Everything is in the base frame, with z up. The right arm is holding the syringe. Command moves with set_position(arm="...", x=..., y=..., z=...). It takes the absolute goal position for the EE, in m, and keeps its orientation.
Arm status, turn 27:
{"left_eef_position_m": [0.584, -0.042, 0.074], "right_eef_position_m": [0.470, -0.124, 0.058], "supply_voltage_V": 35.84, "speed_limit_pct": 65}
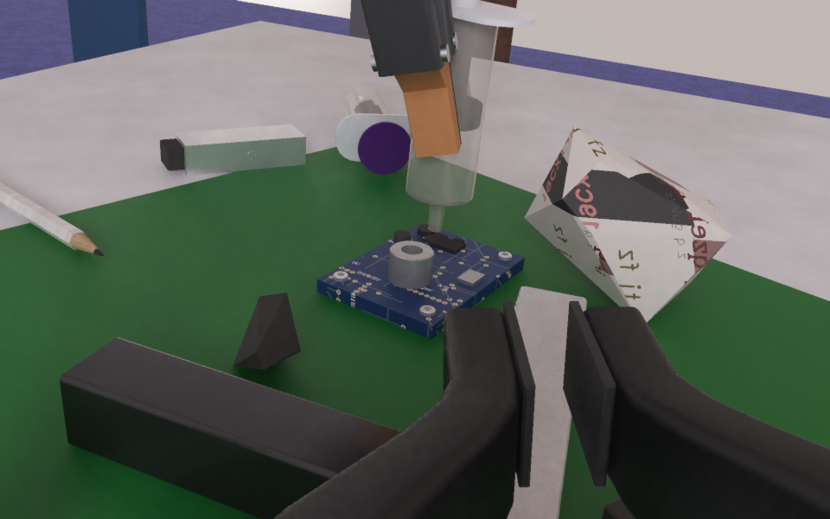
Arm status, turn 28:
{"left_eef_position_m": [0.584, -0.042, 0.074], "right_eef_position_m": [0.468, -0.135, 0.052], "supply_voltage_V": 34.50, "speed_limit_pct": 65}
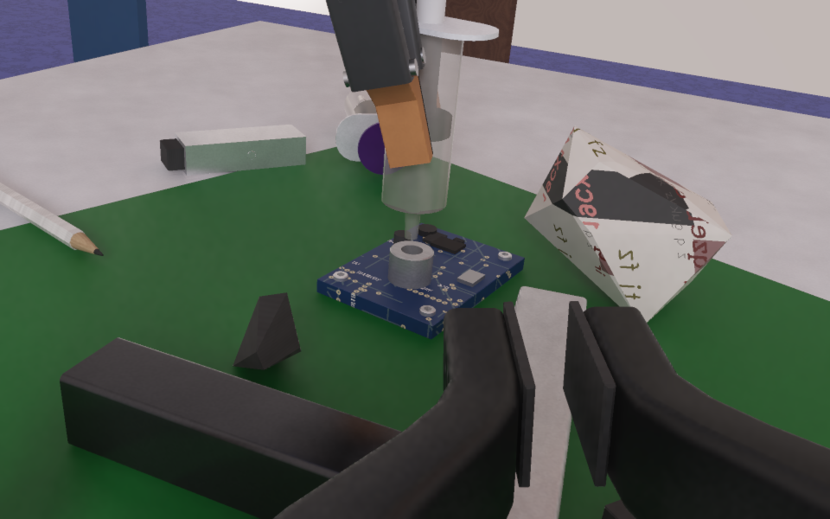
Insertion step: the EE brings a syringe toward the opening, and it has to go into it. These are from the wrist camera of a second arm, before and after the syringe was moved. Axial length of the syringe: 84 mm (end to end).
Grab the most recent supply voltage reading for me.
34.50 V
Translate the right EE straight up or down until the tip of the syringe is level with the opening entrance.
set_position(arm="right", x=0.468, y=-0.135, z=0.047)
